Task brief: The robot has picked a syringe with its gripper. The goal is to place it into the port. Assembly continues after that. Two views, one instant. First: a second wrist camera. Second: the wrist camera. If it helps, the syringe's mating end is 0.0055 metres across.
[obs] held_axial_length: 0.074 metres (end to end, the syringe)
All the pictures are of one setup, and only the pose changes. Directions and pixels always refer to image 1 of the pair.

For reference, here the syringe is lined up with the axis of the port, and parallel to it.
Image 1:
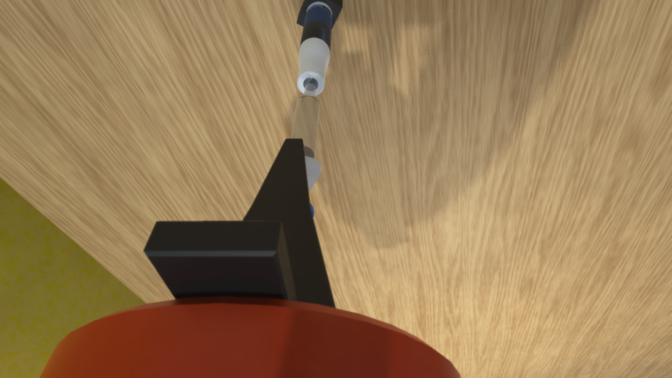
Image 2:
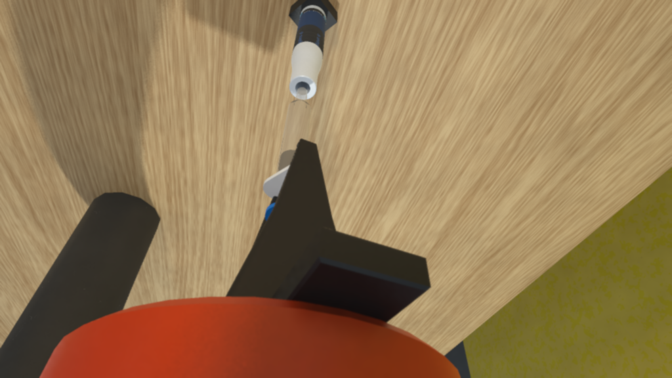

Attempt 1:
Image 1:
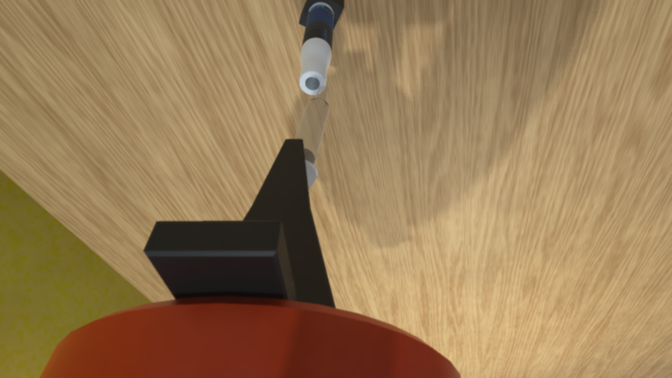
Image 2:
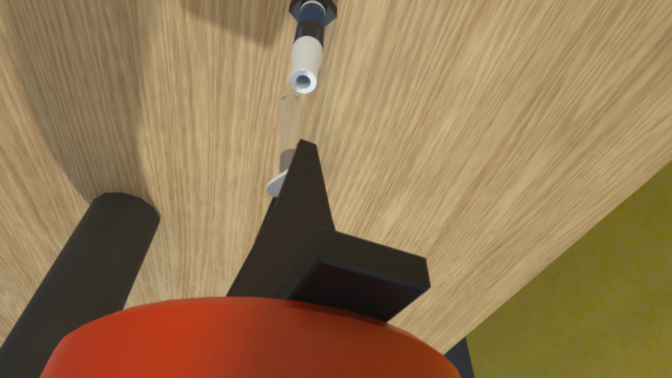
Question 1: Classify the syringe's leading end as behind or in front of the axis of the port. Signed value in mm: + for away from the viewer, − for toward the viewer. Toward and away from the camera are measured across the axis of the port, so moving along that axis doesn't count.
-1

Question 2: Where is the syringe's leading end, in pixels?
[323, 90]

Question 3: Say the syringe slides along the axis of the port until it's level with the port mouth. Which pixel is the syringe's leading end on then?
[324, 82]

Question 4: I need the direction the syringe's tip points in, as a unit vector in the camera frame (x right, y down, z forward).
[0.14, -0.71, 0.69]

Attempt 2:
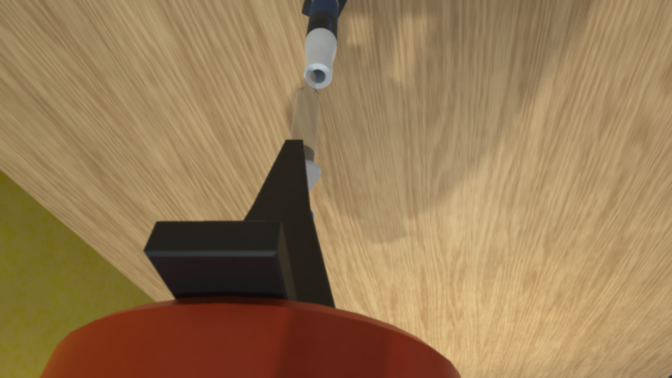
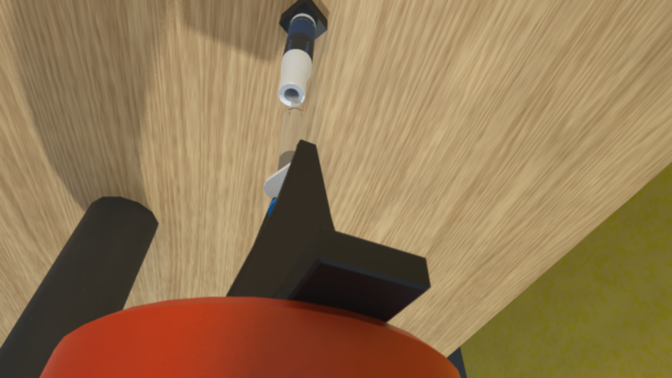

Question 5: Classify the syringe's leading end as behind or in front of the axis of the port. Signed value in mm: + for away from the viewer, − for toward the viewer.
-1

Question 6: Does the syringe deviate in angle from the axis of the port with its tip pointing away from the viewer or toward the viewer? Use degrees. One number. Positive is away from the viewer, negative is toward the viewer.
-6

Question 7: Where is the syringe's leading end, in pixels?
[310, 75]

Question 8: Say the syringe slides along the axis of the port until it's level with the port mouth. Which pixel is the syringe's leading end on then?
[310, 73]

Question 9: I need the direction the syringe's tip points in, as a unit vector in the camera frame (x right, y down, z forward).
[0.03, -0.80, 0.61]

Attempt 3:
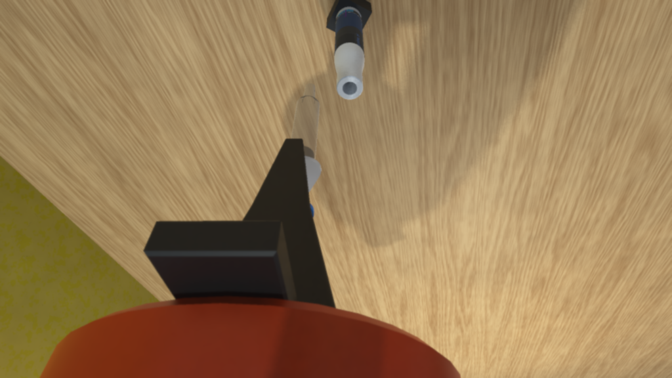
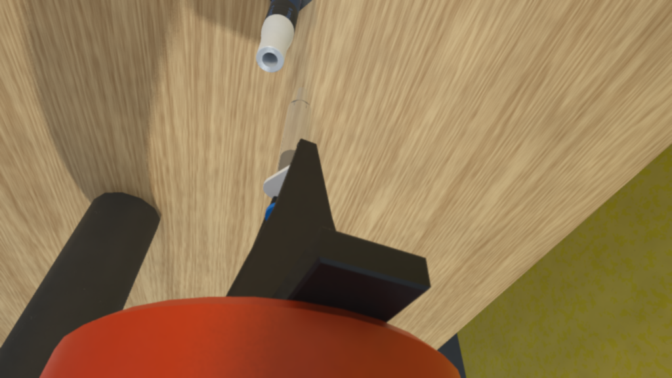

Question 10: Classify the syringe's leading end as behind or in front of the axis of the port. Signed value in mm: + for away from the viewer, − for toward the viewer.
-3

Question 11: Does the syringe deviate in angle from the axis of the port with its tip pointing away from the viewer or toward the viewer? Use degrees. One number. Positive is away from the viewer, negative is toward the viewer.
0

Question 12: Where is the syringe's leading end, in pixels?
[310, 87]

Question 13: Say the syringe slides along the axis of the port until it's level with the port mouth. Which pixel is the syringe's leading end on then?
[311, 79]

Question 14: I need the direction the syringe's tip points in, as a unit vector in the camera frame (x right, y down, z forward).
[0.02, -0.72, 0.70]

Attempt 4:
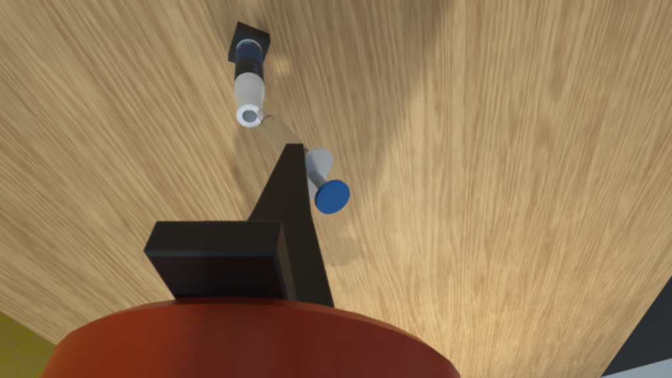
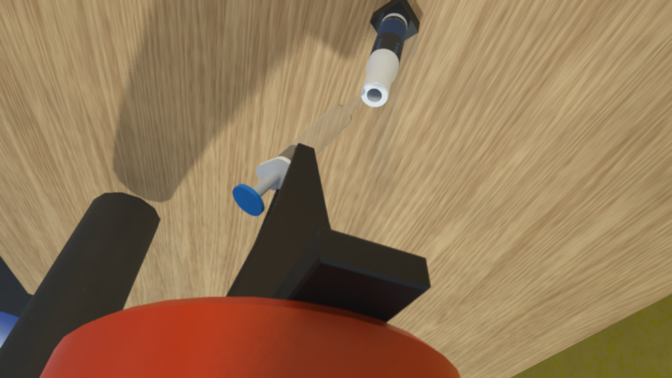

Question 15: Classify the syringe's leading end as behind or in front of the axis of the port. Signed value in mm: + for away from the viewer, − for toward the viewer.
-4

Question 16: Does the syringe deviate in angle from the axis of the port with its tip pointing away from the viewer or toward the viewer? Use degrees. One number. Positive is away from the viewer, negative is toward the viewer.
+9

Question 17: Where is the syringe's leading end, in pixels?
[260, 113]

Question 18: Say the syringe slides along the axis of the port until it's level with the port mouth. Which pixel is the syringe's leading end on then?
[260, 108]

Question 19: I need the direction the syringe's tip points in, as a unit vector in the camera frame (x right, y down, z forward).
[-0.45, -0.51, 0.73]

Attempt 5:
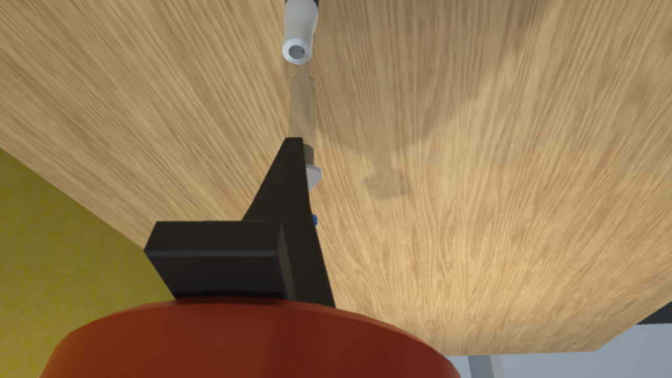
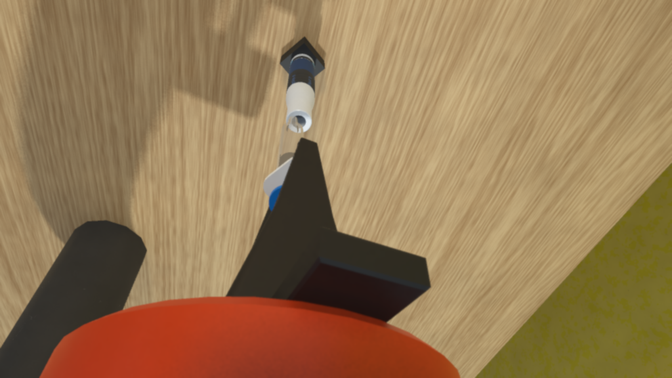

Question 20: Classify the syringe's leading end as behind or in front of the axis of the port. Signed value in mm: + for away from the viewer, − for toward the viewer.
0

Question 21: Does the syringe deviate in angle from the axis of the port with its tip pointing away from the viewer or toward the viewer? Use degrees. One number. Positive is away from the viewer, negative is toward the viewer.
-7

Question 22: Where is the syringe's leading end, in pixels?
[304, 57]

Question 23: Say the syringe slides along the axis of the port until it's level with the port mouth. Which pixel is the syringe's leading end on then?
[304, 53]

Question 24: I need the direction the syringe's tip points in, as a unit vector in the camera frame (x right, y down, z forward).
[-0.02, -0.89, 0.46]
